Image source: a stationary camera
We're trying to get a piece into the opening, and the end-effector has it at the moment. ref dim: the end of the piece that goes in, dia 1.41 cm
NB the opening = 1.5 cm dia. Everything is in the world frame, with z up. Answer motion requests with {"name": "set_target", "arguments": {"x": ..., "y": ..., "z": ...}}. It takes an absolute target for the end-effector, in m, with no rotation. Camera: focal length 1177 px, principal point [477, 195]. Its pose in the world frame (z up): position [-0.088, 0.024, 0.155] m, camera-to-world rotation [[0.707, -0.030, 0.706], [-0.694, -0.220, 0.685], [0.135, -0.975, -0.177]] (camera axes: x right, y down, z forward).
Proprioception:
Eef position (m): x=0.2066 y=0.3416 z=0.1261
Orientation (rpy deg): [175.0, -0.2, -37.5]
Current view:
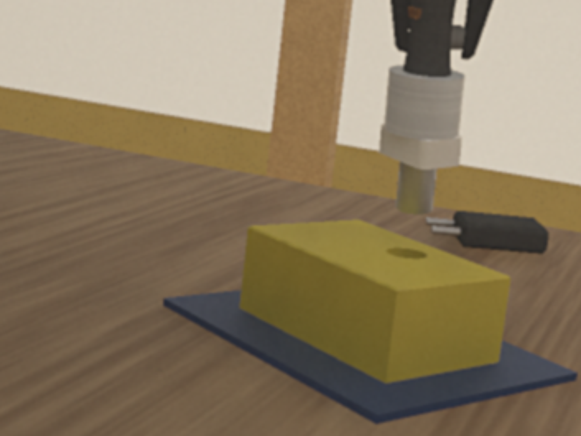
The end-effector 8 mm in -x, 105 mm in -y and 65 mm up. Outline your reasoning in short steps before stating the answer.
Now at x=0.2066 y=0.3416 z=0.1261
Move by x=-0.0080 y=-0.1050 z=0.0650
x: 0.2066 - 0.0080 = 0.1986
y: 0.3416 - 0.1050 = 0.2366
z: 0.1261 + 0.0650 = 0.1911
Answer: {"name": "set_target", "arguments": {"x": 0.1986, "y": 0.2366, "z": 0.1911}}
